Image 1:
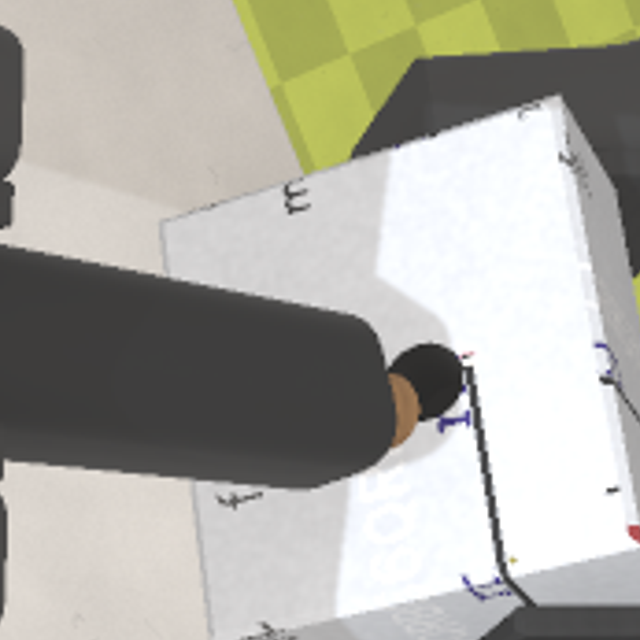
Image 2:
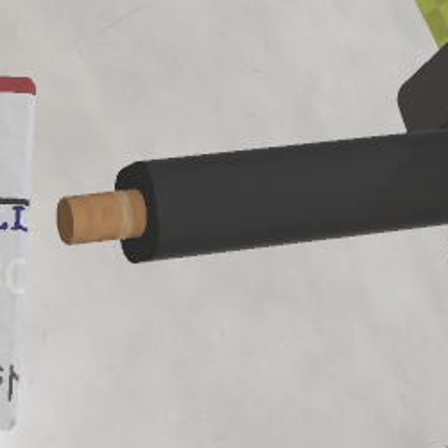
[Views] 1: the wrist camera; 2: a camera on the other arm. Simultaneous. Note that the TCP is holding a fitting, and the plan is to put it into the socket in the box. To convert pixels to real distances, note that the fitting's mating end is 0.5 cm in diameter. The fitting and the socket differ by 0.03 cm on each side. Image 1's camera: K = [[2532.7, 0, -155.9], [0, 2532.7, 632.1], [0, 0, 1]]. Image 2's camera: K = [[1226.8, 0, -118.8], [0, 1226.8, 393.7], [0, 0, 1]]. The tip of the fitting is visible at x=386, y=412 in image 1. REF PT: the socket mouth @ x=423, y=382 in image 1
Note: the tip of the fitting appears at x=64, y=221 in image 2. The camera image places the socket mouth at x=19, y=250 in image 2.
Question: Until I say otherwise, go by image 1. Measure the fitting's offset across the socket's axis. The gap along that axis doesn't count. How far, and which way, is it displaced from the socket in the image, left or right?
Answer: 1.3 mm left

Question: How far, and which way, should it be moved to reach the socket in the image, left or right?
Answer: 1.3 mm right

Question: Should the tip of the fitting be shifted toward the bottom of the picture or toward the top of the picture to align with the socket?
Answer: up

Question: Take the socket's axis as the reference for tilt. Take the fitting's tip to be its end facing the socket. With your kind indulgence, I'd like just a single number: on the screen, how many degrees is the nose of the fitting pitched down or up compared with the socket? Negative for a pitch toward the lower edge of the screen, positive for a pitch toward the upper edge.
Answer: +12°

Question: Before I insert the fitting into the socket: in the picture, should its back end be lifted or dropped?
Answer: Lifted

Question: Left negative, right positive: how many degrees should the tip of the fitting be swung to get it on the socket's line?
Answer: -14°
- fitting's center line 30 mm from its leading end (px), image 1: x=111, y=371
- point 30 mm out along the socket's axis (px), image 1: x=263, y=199
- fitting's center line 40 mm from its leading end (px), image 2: x=406, y=181
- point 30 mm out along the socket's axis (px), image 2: x=317, y=266
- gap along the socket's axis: 4.6 mm
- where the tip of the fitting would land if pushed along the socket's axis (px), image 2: x=20, y=218
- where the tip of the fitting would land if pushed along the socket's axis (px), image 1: x=408, y=435
